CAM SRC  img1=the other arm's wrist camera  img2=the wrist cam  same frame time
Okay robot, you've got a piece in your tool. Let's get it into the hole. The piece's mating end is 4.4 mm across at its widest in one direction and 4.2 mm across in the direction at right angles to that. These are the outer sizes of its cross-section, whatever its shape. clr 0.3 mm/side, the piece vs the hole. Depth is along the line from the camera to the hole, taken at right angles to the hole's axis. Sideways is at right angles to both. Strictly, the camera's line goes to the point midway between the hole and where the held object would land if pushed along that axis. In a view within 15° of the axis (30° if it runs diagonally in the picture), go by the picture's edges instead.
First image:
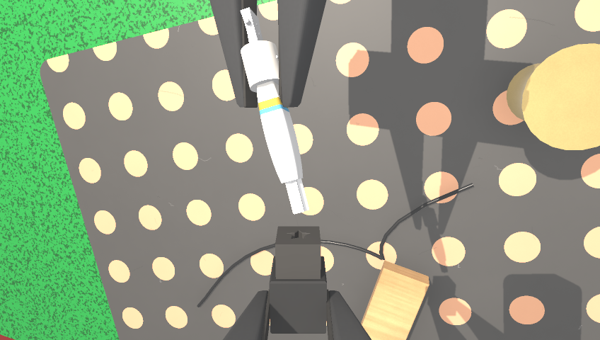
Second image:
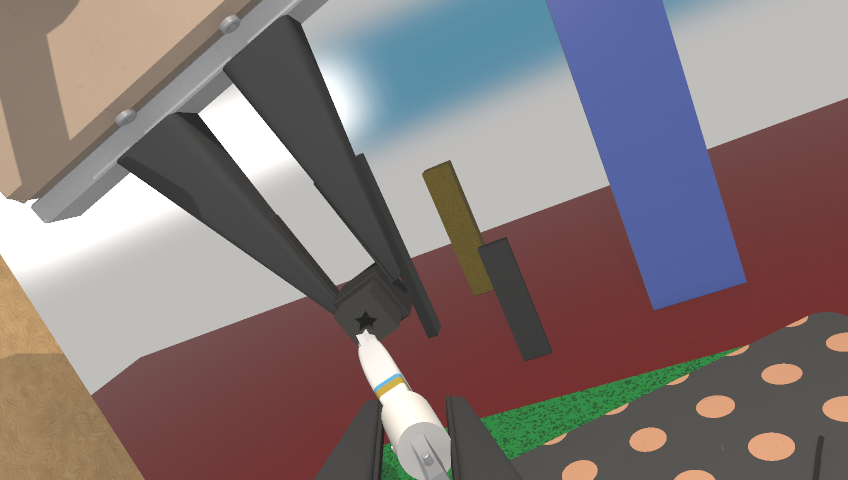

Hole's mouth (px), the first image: [298, 234]
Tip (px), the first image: [300, 212]
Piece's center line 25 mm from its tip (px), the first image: [276, 116]
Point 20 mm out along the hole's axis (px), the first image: [298, 157]
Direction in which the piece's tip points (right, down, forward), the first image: [0.25, 0.97, -0.02]
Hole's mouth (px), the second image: [366, 322]
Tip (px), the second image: [364, 337]
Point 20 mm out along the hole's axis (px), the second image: [352, 358]
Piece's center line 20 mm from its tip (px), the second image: [388, 381]
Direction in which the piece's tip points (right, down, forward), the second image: [-0.34, -0.29, 0.90]
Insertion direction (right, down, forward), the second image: [0.03, -0.24, 0.97]
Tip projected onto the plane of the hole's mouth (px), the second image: [368, 328]
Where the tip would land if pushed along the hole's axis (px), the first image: [300, 232]

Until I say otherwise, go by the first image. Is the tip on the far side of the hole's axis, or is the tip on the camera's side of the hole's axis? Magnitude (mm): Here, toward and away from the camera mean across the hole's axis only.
1.4 mm to the far side

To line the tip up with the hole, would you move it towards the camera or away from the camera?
Towards

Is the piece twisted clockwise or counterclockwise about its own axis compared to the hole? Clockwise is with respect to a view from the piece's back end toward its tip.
Clockwise

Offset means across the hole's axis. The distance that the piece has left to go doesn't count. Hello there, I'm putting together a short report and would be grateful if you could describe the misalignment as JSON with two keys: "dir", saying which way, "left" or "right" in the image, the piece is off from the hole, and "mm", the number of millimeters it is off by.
{"dir": "right", "mm": 0.6}

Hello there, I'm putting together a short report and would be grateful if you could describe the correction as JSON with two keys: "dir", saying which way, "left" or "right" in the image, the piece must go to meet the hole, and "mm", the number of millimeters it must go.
{"dir": "left", "mm": 0.6}

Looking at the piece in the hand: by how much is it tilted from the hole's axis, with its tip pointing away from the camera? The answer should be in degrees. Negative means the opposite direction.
-17

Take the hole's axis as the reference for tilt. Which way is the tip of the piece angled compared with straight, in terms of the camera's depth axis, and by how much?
Toward the camera, 17°

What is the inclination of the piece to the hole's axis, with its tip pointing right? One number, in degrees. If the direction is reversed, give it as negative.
14

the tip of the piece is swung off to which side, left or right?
right
